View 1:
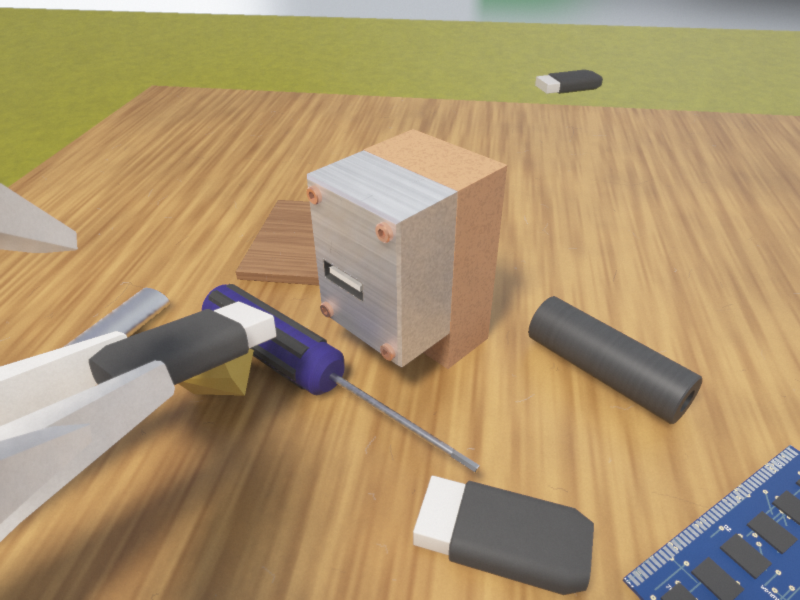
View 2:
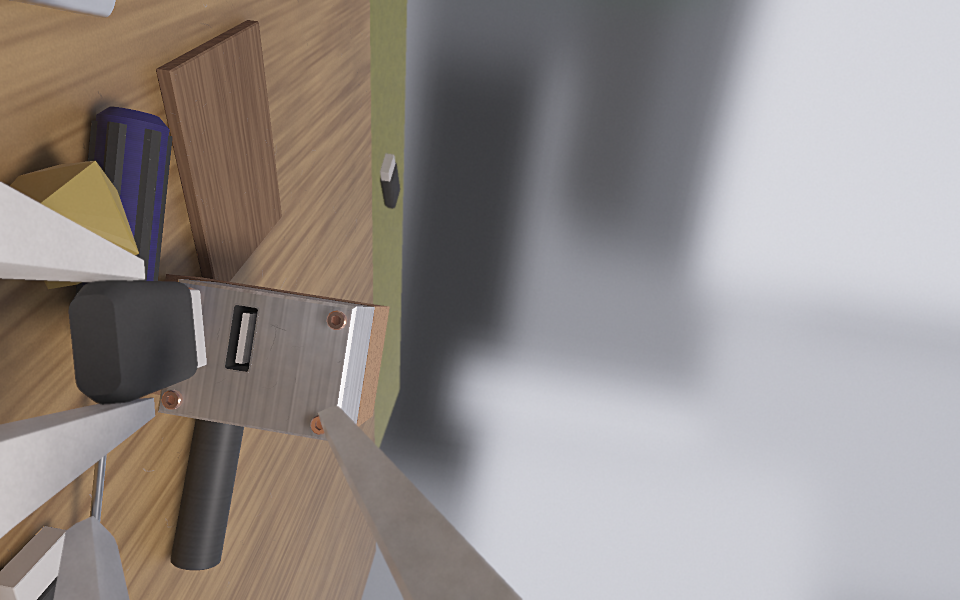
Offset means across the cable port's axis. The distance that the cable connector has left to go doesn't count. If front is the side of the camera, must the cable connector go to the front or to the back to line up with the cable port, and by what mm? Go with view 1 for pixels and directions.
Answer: To the front, 3 mm.

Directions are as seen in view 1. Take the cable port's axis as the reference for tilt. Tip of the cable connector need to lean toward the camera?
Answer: Yes

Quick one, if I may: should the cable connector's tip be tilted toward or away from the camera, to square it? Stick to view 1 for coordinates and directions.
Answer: Toward

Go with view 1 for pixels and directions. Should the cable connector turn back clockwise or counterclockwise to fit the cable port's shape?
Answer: clockwise

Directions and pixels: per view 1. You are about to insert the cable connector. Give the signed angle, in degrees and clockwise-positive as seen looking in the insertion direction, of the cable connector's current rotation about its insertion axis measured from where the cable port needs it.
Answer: -14°

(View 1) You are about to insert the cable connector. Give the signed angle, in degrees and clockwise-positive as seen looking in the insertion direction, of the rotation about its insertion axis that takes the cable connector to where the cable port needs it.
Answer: +14°

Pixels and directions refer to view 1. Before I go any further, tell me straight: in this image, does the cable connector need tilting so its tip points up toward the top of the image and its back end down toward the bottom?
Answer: Yes

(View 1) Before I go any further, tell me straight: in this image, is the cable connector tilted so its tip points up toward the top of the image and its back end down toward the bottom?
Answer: No

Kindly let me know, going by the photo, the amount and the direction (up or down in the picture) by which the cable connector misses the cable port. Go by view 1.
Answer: Up, 3 mm

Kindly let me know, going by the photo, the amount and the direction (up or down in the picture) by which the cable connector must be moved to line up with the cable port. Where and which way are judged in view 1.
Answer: Down, 3 mm

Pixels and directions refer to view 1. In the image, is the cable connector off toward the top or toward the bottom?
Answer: Top
